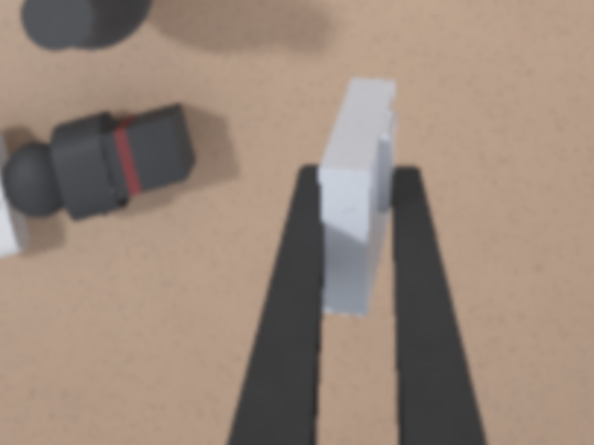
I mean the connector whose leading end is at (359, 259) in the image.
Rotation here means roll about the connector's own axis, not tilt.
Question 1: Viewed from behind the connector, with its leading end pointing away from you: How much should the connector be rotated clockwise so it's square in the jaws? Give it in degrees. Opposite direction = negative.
-8

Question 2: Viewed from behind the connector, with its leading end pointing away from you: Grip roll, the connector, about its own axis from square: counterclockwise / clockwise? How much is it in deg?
clockwise, 8 degrees

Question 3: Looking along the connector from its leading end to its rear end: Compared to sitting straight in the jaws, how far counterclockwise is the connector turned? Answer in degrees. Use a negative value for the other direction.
8

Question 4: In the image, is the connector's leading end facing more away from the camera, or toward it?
away
